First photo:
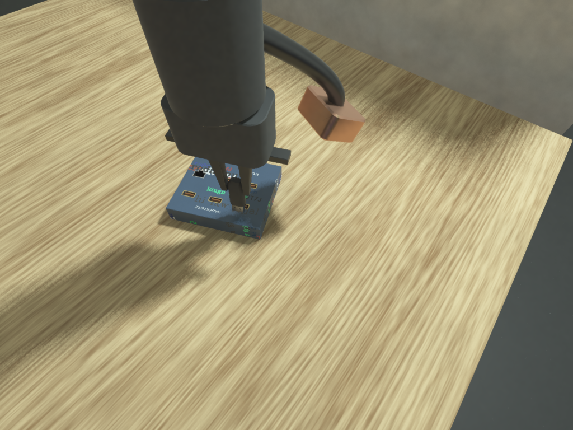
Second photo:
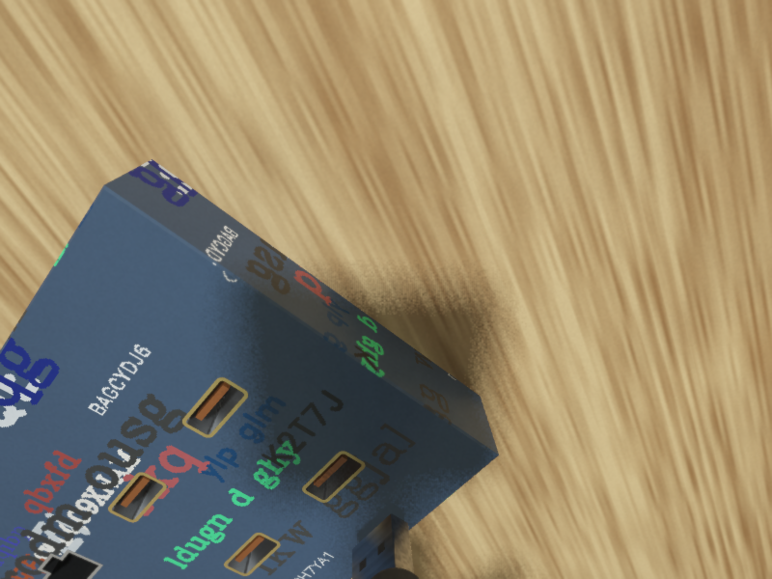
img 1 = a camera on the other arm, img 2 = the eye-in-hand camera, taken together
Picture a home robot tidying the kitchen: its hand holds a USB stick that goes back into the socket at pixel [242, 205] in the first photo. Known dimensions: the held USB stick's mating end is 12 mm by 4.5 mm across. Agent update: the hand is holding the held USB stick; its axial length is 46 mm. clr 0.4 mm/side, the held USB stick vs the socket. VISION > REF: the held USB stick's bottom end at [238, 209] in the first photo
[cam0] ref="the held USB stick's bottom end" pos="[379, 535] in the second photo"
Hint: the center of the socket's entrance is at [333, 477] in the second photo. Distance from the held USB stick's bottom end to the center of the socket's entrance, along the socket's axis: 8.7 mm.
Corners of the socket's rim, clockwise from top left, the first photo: [237, 202], [249, 205], [247, 209], [235, 206]
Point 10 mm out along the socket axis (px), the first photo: [241, 199]
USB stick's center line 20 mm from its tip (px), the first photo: [237, 197]
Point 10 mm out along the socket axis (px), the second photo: [330, 518]
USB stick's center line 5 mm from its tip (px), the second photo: [381, 558]
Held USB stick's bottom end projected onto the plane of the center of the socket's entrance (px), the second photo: [378, 499]
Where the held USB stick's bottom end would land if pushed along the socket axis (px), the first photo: [239, 214]
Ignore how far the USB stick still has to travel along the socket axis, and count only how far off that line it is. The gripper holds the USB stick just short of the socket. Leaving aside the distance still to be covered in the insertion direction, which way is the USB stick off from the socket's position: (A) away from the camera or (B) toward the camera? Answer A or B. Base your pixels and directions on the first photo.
B
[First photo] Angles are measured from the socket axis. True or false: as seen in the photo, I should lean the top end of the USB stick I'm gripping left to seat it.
True
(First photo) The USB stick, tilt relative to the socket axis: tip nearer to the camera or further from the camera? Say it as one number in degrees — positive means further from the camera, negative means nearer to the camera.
1
